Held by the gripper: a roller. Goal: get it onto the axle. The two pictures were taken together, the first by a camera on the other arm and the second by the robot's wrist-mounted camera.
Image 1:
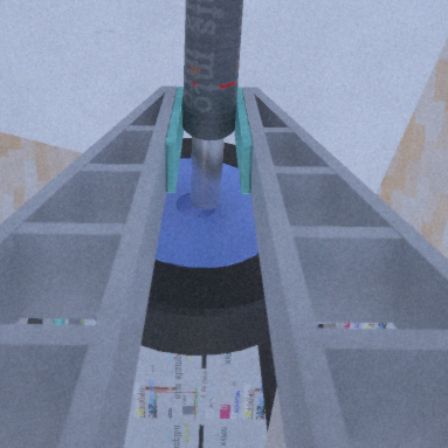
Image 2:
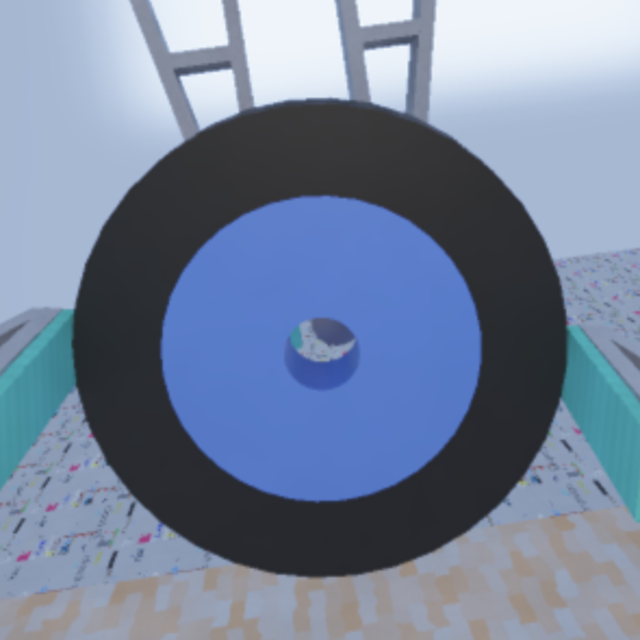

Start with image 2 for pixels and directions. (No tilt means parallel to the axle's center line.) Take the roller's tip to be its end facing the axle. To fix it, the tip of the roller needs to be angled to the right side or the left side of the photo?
It needs to be angled to the left side.
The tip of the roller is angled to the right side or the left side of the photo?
It is angled to the right side.
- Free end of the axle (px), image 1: (205, 200)
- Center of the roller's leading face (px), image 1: (196, 204)
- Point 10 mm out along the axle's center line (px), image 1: (203, 238)
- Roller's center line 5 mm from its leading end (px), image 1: (194, 224)
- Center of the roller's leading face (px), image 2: (322, 328)
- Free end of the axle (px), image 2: (337, 320)
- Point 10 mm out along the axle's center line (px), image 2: (341, 346)
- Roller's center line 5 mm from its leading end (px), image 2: (322, 341)
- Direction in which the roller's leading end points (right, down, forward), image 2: [-0.03, -0.23, 0.97]
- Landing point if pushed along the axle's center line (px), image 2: (322, 324)
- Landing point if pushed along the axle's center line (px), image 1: (196, 199)
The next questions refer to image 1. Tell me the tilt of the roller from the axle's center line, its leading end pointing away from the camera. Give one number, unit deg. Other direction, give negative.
0.5
